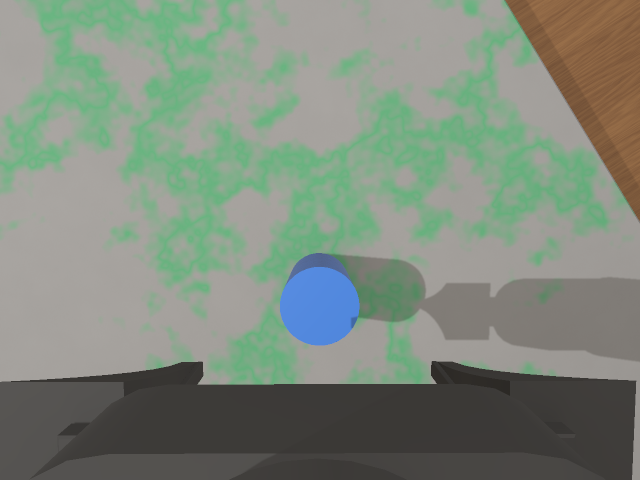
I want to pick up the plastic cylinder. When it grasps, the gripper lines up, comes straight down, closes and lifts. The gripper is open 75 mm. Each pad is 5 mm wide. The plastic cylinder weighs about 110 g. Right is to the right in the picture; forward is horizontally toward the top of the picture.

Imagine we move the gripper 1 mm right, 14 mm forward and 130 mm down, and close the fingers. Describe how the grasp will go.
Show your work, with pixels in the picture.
Open fingertips: (257, 273) and (379, 273)
Their height above the table: 45 mm
Way in: clear.
The fingers overlap it by 37 mm from their tips.
Width at the pads: 37 mm
Once gripped, the pads press on it about 5° from head-on.
Weight: about 110 g
Center of mass: (319, 292), 13 mm horizontally from the middle of where it's gripped
The pads can hold that.
Answer: It's held firmly, and lifts cleanly.

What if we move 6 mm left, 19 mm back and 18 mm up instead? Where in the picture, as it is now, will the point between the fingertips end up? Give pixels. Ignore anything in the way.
(298, 450)

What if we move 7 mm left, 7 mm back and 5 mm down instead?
(296, 383)

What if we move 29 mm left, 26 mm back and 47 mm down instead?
(251, 390)
